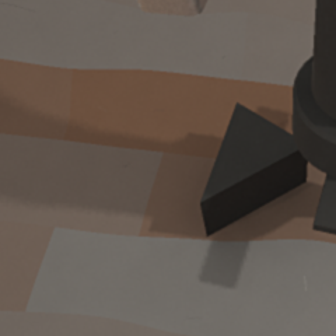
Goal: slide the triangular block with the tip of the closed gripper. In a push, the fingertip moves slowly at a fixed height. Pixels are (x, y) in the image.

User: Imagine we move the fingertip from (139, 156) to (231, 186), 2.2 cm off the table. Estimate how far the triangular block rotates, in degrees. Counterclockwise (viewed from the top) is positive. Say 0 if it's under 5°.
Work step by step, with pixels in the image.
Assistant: In the image, it goes mostly right.
The center of mass is at (250, 167).
The push's line passes below the center of mass.
Pushing right, below the center of mass, turns it counterclockwise.
Answer: 15
